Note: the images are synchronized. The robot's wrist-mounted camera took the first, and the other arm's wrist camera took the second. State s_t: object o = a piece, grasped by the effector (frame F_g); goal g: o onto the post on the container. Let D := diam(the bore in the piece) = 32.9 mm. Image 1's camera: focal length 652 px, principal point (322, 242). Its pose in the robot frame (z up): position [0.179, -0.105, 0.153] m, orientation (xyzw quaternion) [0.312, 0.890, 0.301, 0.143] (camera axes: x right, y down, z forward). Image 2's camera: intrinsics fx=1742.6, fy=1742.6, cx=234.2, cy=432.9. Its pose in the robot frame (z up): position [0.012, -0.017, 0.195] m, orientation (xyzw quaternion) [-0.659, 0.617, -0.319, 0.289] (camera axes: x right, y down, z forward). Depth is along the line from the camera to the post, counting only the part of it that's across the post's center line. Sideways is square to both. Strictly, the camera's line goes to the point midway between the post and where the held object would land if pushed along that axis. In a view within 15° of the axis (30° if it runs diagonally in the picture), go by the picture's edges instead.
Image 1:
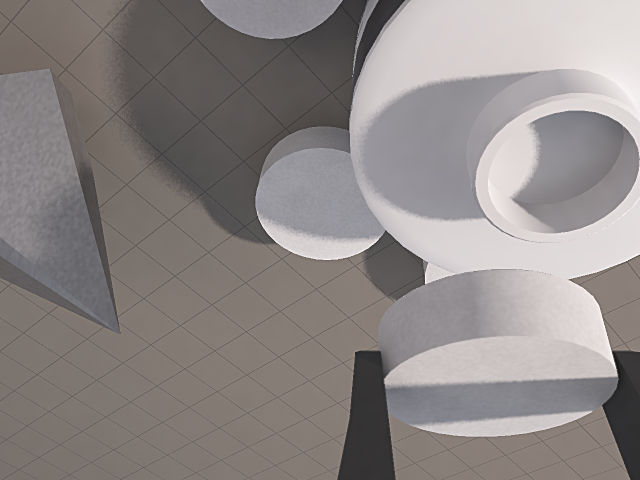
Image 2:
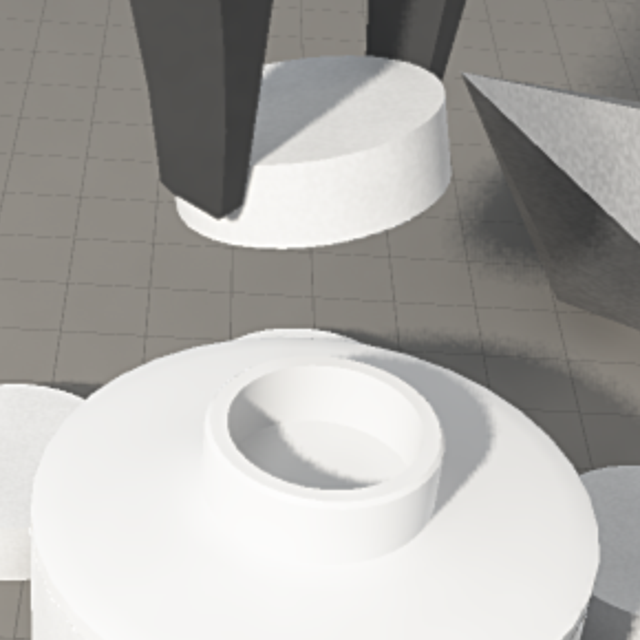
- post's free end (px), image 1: (562, 176)
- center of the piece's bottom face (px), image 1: (485, 330)
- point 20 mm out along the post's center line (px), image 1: (590, 246)
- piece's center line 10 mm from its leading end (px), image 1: (493, 384)
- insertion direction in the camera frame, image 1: [0.07, -0.63, 0.78]
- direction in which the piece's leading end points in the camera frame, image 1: [0.03, -0.79, 0.61]
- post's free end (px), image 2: (325, 425)
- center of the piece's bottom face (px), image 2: (313, 187)
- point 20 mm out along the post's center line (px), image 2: (340, 301)
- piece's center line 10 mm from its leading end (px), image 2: (304, 117)
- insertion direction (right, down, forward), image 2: [-0.06, 0.77, 0.63]
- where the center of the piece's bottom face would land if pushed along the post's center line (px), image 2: (298, 329)
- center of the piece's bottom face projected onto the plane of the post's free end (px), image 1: (470, 244)
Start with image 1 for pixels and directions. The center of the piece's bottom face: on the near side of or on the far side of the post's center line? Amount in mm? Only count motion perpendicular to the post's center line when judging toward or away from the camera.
far side, 10 mm
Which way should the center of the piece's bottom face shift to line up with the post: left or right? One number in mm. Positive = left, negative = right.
-19
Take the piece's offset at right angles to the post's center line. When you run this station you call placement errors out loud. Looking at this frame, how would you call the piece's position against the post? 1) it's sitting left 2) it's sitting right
1
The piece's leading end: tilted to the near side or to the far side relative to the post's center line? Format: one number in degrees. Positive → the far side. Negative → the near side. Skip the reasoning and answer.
-13
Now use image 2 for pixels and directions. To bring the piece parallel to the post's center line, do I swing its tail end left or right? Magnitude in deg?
right, 12°
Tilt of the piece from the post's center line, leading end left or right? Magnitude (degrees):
right, 12°
